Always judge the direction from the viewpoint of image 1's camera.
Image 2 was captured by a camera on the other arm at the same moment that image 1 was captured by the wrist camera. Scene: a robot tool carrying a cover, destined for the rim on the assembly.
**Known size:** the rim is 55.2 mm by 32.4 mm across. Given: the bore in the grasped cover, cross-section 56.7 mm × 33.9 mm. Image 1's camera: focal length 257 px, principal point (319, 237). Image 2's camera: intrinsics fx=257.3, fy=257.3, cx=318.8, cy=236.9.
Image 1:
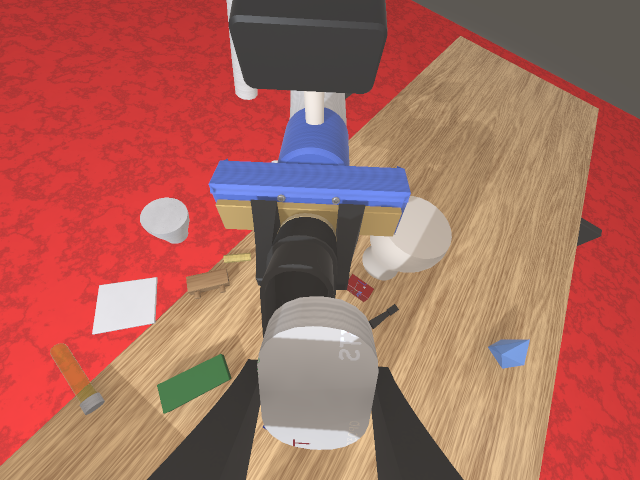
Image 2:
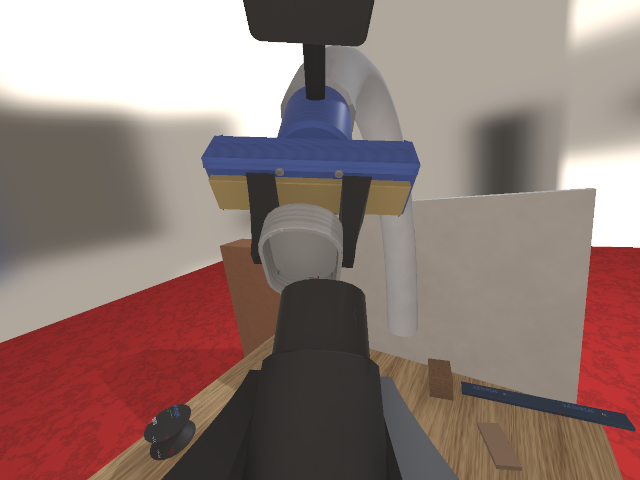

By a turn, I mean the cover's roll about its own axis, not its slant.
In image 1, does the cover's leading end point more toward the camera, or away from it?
Away
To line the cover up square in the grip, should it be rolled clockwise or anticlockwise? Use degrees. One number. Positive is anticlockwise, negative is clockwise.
0
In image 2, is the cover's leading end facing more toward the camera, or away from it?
Toward
